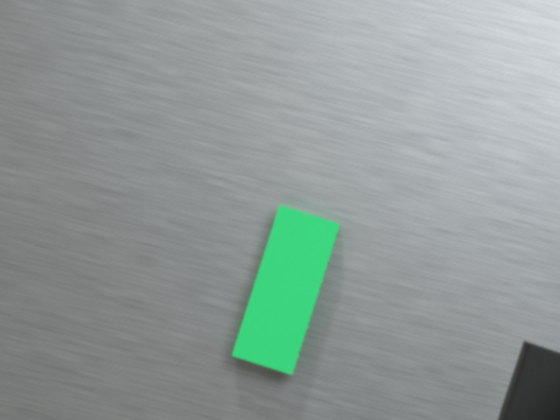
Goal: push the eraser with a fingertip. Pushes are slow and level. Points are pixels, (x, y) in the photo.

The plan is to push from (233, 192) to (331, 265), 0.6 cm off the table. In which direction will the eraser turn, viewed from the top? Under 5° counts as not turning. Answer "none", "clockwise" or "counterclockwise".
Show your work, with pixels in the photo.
In the photo, it goes mostly right.
The center of mass is at (287, 289).
The push's line passes above the center of mass.
Pushing right, above the center of mass, turns it clockwise.
Answer: clockwise
